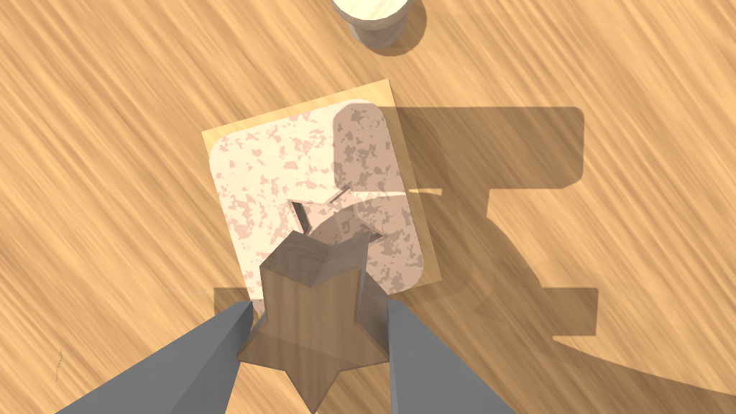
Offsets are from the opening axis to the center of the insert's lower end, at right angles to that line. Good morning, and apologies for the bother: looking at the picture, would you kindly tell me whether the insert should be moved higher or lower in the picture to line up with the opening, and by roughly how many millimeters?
Higher, by 4 mm
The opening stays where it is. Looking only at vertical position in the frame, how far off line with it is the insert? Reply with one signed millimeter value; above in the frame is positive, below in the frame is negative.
-4 mm
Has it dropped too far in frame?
Yes
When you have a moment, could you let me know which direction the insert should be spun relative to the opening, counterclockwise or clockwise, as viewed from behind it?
Counterclockwise
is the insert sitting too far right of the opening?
yes
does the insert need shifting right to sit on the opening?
no
